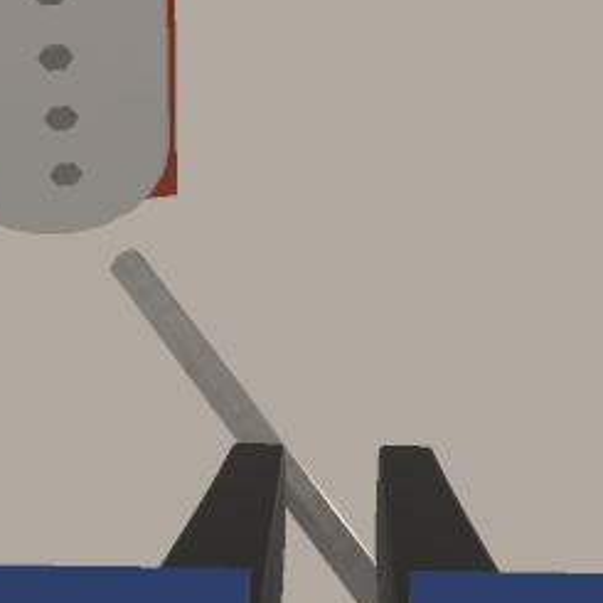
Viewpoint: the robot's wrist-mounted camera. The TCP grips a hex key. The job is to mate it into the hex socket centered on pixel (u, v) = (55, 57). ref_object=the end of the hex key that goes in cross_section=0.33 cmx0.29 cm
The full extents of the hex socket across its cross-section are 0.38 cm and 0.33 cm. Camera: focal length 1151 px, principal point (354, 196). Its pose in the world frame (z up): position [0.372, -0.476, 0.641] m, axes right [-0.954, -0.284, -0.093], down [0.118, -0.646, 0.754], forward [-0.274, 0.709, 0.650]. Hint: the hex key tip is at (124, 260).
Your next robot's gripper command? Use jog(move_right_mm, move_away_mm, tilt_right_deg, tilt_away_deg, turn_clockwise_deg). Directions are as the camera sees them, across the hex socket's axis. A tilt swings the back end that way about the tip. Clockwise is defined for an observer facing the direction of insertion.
jog(-2.8, -3.9, -21, -12, -1)
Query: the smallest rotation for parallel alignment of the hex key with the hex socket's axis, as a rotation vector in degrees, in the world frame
[10, 0, 23]
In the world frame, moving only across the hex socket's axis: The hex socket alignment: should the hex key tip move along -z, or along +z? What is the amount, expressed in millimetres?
3.6 mm -z
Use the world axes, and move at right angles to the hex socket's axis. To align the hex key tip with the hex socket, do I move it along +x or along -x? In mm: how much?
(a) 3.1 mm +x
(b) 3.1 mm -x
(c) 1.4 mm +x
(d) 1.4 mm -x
a
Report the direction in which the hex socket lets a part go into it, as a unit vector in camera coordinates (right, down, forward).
[-0.28, -0.65, 0.71]
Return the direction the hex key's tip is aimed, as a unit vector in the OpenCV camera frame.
[-0.61, -0.67, 0.43]
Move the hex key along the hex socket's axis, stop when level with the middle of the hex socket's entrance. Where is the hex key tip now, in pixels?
(87, 82)
